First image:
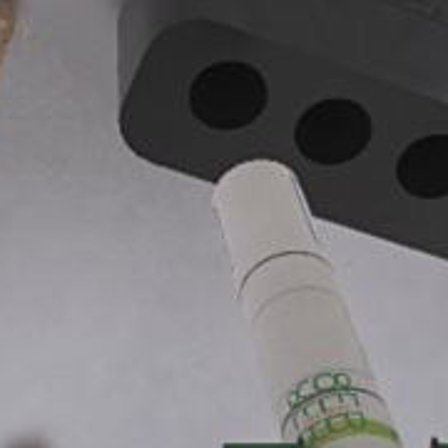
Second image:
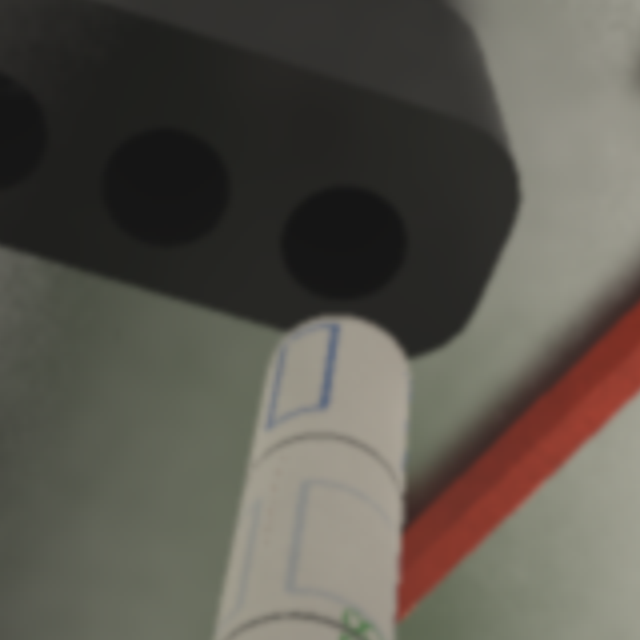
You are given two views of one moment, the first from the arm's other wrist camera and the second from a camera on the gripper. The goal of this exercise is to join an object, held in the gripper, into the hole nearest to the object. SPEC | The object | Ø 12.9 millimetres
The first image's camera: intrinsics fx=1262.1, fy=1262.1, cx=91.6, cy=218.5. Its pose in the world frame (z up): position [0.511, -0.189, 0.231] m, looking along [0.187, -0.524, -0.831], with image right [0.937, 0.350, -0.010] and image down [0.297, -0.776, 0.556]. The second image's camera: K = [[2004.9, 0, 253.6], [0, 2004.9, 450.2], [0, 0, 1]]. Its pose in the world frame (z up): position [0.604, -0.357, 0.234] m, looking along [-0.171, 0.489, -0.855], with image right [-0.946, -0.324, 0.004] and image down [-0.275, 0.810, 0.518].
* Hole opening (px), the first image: (228, 96)
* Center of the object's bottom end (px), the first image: (256, 197)
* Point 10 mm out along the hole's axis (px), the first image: (233, 125)
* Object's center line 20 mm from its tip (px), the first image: (285, 281)
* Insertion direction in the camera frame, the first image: [0.01, -0.56, 0.83]
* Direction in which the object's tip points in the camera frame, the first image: [-0.09, -0.58, 0.81]
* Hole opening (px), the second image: (343, 244)
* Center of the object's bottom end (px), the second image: (338, 381)
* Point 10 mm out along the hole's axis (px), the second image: (348, 287)
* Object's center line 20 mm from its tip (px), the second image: (324, 492)
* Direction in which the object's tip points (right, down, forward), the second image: [0.10, -0.49, 0.87]
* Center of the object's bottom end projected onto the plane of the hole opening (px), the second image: (327, 239)
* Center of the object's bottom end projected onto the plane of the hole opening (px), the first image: (238, 99)

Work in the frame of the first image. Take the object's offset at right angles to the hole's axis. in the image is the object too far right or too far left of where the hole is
too far right

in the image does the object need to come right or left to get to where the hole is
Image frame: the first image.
left

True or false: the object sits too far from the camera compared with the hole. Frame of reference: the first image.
True

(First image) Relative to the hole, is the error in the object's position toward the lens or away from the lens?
Away from the lens

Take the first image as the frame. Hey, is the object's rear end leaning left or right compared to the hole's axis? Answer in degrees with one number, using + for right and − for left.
5

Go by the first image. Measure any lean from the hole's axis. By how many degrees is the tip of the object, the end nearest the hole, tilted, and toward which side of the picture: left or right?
5° to the left

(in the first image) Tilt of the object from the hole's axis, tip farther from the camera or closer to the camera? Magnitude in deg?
3 degrees closer

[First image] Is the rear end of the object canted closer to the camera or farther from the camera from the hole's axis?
Farther

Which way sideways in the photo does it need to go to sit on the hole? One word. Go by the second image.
right
